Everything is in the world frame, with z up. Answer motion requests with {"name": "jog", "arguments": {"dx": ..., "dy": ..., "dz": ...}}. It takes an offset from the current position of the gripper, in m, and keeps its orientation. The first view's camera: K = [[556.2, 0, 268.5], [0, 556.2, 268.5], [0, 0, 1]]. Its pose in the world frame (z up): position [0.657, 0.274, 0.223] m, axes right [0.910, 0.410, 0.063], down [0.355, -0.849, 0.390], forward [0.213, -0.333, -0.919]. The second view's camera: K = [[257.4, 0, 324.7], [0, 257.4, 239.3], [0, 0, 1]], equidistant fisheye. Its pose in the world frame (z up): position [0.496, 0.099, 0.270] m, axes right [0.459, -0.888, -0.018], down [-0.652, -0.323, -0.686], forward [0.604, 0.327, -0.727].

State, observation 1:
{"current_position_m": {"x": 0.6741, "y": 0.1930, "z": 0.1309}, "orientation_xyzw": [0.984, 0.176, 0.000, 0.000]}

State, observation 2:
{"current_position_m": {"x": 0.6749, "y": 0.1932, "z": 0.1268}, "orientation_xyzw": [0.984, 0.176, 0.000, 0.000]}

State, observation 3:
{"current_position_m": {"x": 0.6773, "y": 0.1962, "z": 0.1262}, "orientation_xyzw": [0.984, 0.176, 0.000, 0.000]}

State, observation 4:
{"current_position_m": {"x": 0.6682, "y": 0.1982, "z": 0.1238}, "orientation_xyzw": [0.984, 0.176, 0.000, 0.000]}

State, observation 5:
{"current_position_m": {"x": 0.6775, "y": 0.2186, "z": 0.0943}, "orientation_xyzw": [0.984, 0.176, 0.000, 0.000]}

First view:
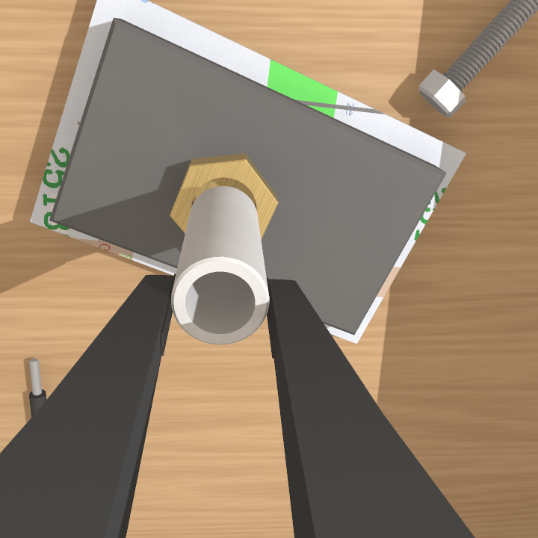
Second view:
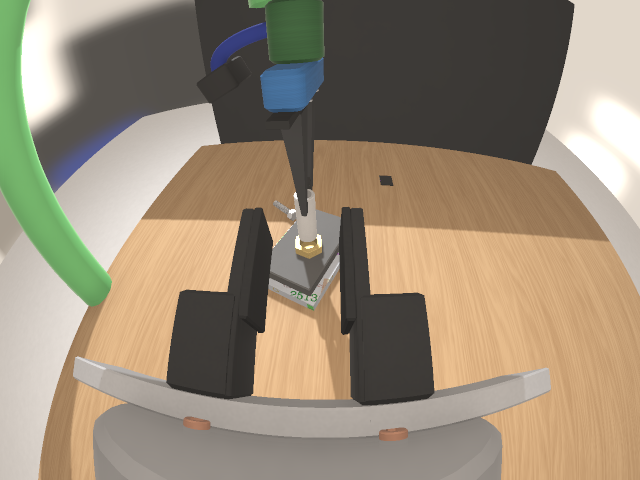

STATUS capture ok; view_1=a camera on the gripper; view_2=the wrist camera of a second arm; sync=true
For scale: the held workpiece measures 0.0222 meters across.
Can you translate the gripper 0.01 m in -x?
{"name": "jog", "arguments": {"dx": -0.0100, "dy": 0.0000, "dz": 0.0000}}
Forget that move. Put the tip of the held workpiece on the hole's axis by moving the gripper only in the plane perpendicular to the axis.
{"name": "jog", "arguments": {"dx": 0.0000, "dy": 0.0000, "dz": 0.0000}}
